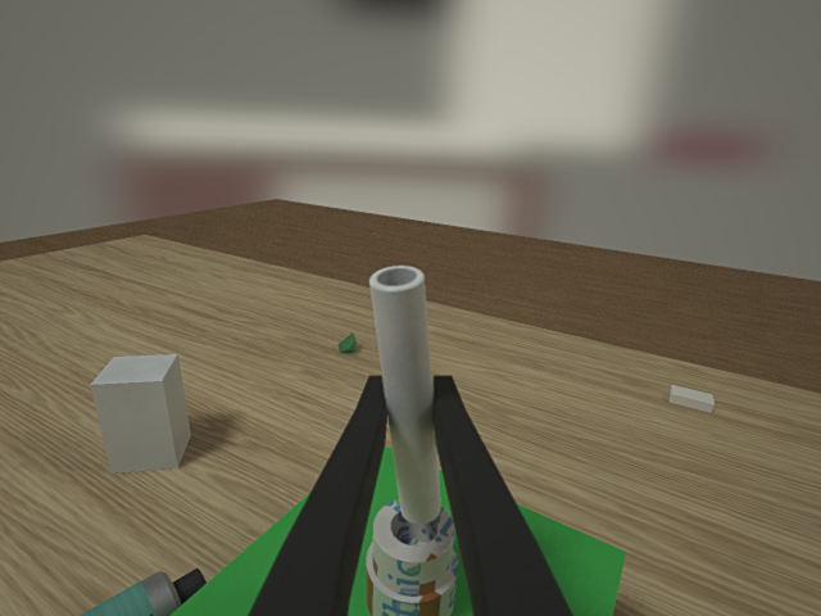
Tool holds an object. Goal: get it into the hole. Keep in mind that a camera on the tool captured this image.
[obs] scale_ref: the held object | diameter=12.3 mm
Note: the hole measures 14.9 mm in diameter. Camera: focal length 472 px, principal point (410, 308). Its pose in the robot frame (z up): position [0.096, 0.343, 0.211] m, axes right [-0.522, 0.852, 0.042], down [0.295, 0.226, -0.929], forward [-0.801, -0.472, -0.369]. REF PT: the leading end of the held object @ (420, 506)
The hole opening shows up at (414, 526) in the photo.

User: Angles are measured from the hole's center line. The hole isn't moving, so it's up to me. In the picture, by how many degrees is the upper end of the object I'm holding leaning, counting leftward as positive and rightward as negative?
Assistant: 6.4°

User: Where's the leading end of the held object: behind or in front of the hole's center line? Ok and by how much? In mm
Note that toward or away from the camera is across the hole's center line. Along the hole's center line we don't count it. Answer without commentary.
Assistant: in front, 1.6 mm

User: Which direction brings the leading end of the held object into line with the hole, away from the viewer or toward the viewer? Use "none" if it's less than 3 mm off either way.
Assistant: none

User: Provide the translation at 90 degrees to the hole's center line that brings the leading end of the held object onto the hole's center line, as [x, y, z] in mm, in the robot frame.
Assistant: [-0.6, -2.2, 0.0]

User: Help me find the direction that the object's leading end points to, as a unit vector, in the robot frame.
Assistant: [-0.18, 0.03, -0.98]

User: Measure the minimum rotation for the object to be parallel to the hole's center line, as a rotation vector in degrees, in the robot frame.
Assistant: [-2, -10, 0]

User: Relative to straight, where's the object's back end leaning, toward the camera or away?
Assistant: It's leaning toward the camera.

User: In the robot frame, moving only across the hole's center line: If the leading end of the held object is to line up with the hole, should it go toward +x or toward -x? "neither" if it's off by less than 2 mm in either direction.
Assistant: neither

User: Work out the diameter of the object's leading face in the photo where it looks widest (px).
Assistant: 40 px

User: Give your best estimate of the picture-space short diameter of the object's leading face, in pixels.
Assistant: 35 px

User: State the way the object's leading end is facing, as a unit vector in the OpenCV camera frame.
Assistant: [0.08, 0.87, 0.49]

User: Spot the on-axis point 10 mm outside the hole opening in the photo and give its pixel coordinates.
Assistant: (415, 501)

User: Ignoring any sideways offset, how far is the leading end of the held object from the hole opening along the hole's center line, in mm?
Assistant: 9.7 mm

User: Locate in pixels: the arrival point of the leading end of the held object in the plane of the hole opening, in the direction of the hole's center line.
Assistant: (419, 530)

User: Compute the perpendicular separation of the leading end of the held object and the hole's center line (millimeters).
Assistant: 2.3 mm
